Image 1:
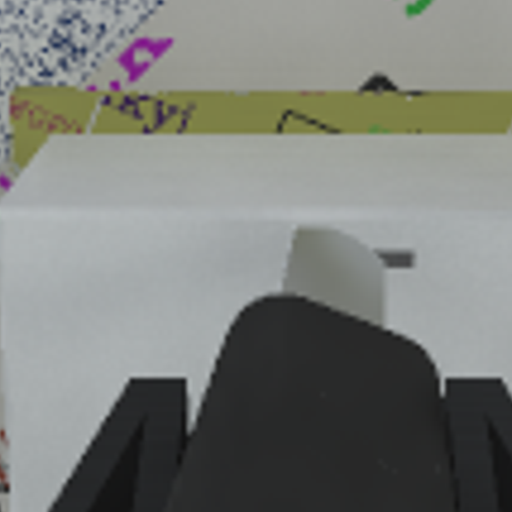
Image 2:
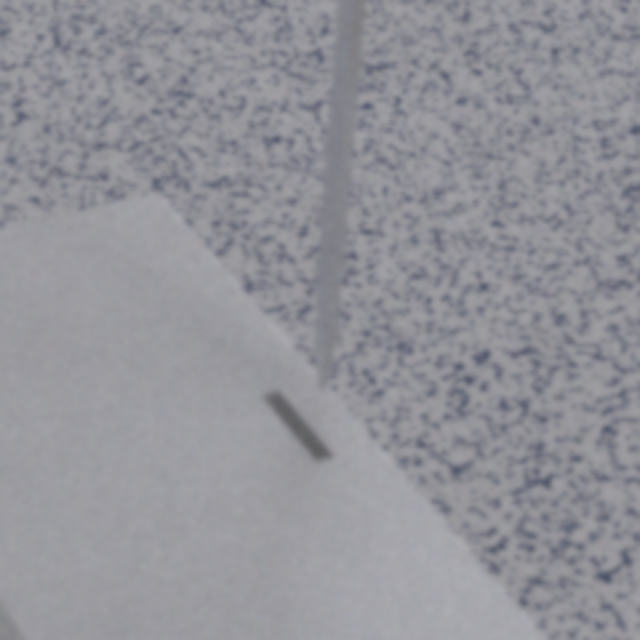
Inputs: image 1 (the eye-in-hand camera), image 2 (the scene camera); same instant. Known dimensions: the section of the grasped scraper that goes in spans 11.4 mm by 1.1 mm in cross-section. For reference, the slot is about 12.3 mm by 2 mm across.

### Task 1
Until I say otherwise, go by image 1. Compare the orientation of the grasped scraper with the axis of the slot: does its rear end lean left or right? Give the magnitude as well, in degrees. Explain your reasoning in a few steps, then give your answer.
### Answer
Tip at [340, 233]
50 mm back along its center line: [328, 344]
If it were straight, that would be at [343, 375]
The difference has a component of 13.4 px left
At about 10.51 px/mm, that's 13.4 / 10.51 = 1.3 mm
Its rear end leans asin(1.3 / 50) = 1° that way, so its tip points right
Answer: 1 degree left

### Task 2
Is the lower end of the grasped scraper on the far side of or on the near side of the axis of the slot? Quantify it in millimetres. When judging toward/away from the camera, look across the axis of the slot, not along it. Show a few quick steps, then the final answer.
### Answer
Image 1: tip at [340, 233], slot at [365, 259]
Image 2: tip at [320, 380], slot at [297, 425]
Let g be the gap along the axis, d the offset away from image 1's camera, and s the offset to the right in image 1
s ≈ -3.0 mm
In image 1 it looks -3.5 mm out along the axis: 0.29 g + 0.96 d + 0.02 s = -3.5
In image 2 it looks 4.3 mm out along the axis: 0.83 g - 0.27 d - 0.48 s = 4.3
Solving: g = 2.1 mm, d = -4.2 mm
Answer: 4.2 mm to the near side

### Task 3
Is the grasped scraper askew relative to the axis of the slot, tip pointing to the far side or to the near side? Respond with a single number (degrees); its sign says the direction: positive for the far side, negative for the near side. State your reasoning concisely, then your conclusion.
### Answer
Tip at [340, 233]
50 mm back along its center line: [328, 344]
If it were straight, that would be at [343, 375]
The difference has a component of 30.8 px to the near side
At about 9.91 px/mm, that's 30.8 / 9.91 = 3.1 mm
Its rear end leans asin(3.1 / 50) = 4° that way, so its tip points to the far side
Answer: 4

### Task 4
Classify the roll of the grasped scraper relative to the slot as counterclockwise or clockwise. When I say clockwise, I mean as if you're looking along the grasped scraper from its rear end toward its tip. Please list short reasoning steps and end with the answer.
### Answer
Across its tip, its midline runs from [326, 228] to [353, 238]
Matched to the slot, that would run from [325, 233] to [354, 233]
So it's rolled about 21° clockwise
Answer: Clockwise

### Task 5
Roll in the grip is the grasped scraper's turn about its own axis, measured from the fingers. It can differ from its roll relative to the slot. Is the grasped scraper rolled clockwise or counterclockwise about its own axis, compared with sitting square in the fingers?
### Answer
Clockwise

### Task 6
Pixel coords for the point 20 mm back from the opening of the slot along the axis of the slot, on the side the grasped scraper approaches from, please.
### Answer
[369, 309]

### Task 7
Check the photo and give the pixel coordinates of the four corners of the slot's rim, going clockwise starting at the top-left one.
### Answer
[317, 251], [414, 252], [414, 267], [317, 266]

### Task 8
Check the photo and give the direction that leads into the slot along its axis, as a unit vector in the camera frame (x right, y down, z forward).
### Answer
[0.01, -0.26, 0.97]

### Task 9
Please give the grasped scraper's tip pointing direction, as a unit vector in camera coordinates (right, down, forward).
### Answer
[0.04, -0.20, 0.98]

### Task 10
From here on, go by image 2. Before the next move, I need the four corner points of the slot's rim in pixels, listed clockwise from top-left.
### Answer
[260, 395], [278, 390], [335, 456], [316, 461]

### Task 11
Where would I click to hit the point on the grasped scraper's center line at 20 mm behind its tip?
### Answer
[336, 188]

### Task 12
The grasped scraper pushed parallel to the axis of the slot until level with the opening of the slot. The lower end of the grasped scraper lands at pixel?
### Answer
[320, 398]

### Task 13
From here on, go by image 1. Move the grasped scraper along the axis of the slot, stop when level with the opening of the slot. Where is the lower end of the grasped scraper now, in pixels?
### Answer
[340, 229]

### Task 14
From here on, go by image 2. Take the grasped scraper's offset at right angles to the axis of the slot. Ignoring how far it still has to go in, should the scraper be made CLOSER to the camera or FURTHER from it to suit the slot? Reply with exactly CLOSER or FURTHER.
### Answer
CLOSER

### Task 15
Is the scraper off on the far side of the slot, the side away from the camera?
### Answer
Yes
